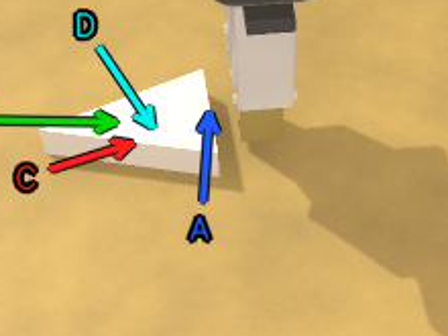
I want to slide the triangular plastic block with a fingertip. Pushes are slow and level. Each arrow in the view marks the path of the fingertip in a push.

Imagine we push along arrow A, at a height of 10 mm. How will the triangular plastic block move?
It slides, and turns counterclockwise by about 50° (seen from above).
